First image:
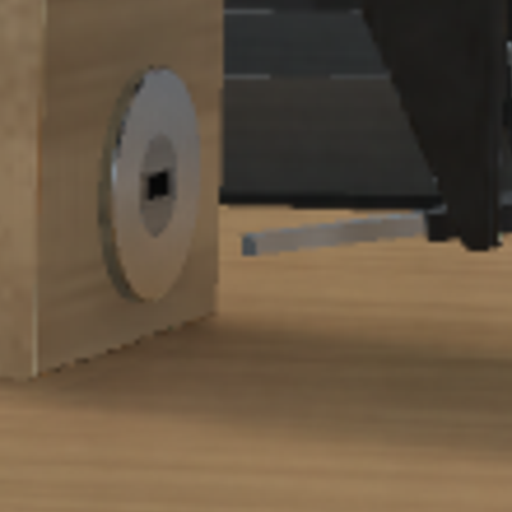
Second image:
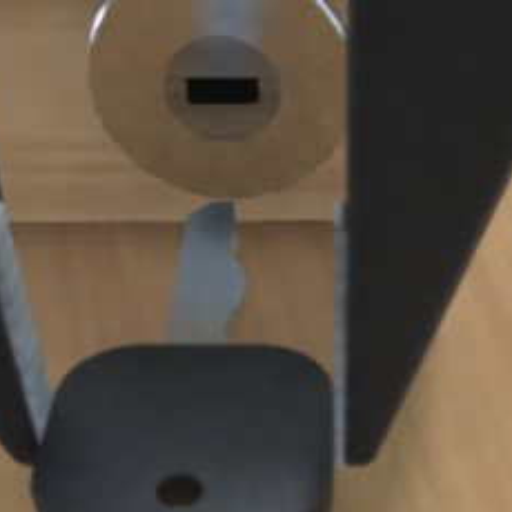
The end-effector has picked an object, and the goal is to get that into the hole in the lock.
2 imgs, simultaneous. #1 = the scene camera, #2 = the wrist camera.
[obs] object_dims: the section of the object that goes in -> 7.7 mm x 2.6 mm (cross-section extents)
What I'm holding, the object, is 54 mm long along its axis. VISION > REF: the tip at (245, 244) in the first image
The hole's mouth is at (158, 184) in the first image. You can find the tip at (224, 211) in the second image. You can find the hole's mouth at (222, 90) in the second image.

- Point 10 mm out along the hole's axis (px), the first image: (227, 189)
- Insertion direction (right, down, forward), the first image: [-0.94, -0.02, 0.34]
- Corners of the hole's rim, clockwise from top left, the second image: (184, 77), (258, 77), (259, 103), (188, 104)
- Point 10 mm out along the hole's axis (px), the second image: (218, 144)
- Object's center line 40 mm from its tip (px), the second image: (191, 439)
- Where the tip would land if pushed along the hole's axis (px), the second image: (229, 143)
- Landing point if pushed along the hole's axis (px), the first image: (157, 238)
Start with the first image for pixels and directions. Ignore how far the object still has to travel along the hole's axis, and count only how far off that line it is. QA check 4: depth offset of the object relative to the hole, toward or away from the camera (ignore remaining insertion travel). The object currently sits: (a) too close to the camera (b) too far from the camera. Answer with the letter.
b
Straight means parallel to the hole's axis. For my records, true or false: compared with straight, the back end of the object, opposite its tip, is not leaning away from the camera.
True
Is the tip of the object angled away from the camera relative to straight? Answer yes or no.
yes
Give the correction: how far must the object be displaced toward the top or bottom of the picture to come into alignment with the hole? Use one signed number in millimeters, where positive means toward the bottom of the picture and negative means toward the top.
-7.1 mm
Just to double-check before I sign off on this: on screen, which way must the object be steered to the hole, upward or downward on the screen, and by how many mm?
Upward, 7.1 mm
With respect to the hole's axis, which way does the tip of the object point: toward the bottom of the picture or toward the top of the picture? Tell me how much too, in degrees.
Down, 10°
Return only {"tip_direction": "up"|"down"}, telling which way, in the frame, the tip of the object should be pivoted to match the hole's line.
{"tip_direction": "up"}
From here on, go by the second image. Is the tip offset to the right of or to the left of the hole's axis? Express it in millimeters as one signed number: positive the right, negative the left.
1.4
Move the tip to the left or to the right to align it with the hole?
Left
